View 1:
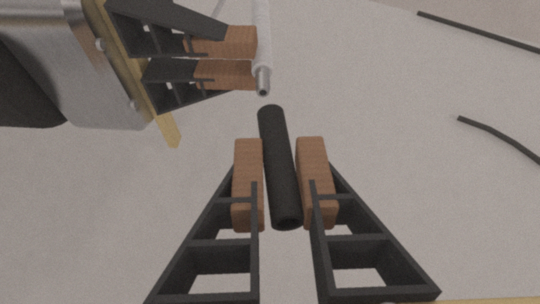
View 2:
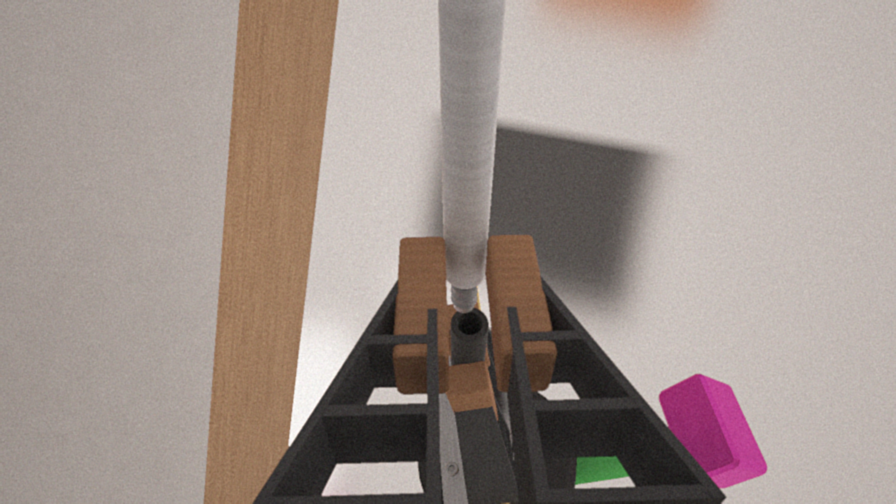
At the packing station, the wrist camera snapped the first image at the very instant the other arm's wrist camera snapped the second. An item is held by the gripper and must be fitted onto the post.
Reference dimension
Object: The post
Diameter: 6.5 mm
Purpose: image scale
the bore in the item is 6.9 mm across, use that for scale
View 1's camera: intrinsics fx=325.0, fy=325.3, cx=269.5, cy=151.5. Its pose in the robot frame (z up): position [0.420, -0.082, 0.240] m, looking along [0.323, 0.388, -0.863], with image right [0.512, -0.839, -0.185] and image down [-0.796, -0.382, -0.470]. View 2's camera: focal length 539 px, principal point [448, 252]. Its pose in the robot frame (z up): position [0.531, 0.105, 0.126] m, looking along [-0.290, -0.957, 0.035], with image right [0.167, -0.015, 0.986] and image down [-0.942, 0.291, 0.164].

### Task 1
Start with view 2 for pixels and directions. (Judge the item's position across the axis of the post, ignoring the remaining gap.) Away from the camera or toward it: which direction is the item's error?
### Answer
Away from the camera.
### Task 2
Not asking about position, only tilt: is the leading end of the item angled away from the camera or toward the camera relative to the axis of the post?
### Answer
Toward
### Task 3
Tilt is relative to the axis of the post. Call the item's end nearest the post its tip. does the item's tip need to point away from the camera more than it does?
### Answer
yes
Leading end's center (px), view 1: [270, 113]
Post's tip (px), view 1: [263, 92]
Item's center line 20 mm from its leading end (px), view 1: [277, 155]
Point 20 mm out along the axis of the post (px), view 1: [264, 129]
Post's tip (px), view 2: [463, 304]
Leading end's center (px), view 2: [469, 323]
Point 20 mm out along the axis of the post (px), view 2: [462, 343]
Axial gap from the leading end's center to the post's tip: 14 mm
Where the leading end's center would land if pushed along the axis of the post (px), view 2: [471, 295]
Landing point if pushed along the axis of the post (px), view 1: [269, 88]
